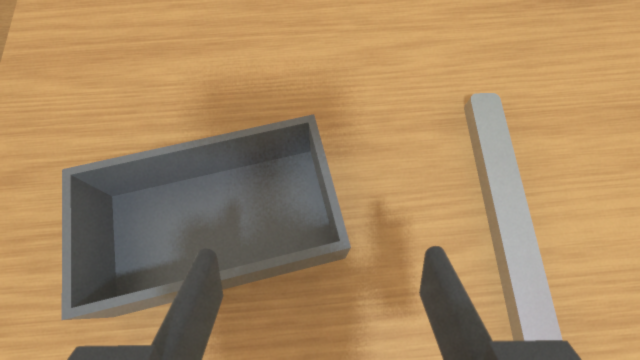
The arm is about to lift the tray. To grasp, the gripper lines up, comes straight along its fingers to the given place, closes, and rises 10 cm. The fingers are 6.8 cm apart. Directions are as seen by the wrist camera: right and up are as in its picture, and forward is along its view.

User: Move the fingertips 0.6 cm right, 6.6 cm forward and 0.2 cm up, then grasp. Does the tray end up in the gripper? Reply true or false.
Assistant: false

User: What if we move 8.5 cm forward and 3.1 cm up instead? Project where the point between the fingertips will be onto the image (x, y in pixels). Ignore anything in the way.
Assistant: [320, 180]

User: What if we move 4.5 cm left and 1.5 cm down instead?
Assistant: [188, 315]

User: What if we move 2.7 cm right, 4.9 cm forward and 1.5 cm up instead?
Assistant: [376, 212]

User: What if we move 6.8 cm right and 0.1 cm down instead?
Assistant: [519, 273]

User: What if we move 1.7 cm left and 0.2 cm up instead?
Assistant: [270, 265]

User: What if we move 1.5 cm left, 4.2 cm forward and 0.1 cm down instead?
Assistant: [288, 250]

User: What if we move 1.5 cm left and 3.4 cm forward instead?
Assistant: [285, 251]

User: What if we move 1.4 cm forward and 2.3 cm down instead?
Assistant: [320, 323]
